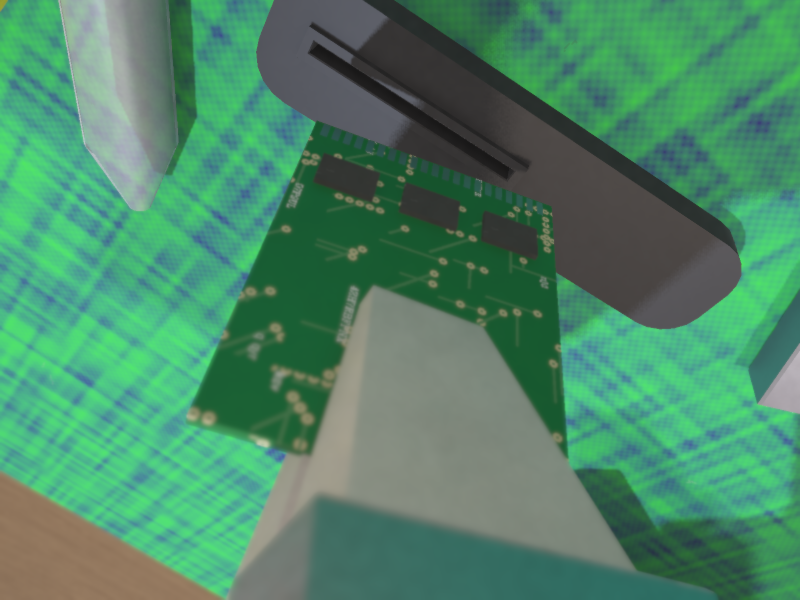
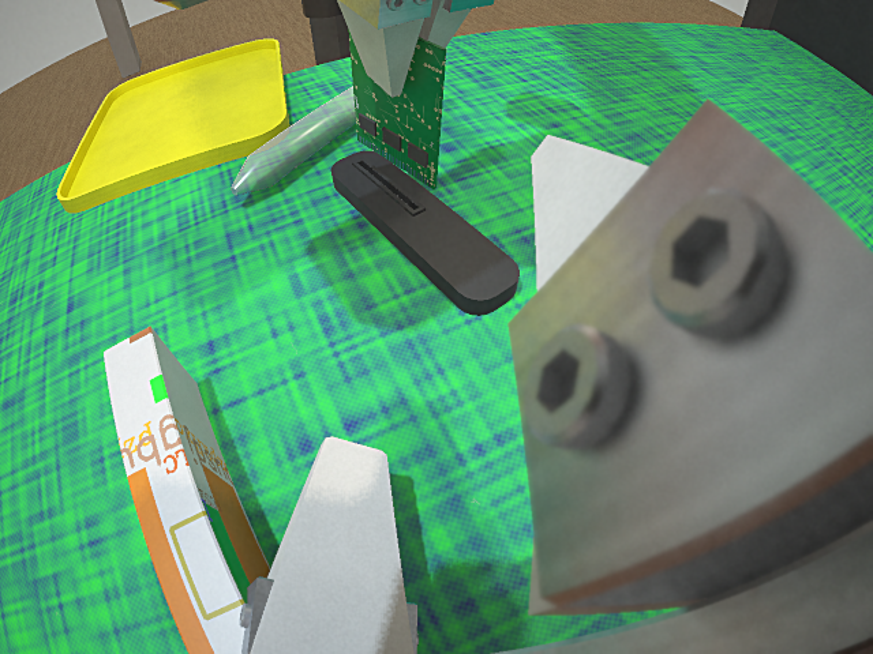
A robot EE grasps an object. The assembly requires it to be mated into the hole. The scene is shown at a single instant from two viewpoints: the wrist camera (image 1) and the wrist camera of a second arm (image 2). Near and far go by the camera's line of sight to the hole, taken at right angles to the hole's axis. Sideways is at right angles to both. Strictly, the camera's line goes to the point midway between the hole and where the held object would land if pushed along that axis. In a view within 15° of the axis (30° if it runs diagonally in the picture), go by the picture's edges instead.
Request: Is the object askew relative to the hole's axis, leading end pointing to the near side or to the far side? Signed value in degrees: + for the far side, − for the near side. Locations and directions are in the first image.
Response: -3
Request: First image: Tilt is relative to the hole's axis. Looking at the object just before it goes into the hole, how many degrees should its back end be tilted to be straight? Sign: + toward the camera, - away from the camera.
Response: +3°
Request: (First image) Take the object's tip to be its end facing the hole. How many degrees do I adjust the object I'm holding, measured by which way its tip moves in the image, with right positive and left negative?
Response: 7°
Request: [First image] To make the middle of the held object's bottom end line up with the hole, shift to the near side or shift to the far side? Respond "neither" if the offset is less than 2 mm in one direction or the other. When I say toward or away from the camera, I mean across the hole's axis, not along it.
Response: neither
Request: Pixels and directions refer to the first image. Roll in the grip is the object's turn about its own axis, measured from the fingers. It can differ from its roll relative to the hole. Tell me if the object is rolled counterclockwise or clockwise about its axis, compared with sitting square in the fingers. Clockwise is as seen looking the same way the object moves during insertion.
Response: Counterclockwise
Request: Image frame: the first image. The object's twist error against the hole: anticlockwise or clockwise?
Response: The twist error is anticlockwise.
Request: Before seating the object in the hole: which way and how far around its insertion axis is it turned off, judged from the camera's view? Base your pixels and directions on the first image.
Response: counterclockwise 10°
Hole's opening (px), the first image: [414, 113]
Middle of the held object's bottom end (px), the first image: [436, 167]
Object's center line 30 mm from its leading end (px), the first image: [417, 281]
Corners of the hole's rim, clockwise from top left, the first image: [314, 41], [514, 171], [506, 180], [309, 53]
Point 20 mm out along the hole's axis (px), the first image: [390, 160]
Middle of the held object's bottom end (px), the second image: [395, 163]
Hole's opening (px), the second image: [386, 182]
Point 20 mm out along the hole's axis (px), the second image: [382, 145]
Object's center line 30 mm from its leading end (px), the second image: [394, 103]
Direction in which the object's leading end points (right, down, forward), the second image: [-0.05, 0.47, 0.88]
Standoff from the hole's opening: 14.6 mm
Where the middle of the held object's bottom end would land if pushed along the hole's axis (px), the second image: [397, 190]
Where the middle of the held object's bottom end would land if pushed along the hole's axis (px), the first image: [449, 132]
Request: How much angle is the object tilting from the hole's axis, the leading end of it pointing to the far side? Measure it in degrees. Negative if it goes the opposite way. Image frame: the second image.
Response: 7
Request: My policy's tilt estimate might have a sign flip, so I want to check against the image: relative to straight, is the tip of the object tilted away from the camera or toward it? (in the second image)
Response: The tip is tilted away from the camera.
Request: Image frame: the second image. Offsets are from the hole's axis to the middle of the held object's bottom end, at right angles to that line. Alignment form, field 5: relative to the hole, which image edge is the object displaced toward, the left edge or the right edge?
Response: Right edge
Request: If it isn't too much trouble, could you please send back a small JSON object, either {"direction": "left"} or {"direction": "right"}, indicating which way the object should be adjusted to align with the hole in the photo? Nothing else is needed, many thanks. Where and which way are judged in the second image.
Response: {"direction": "left"}
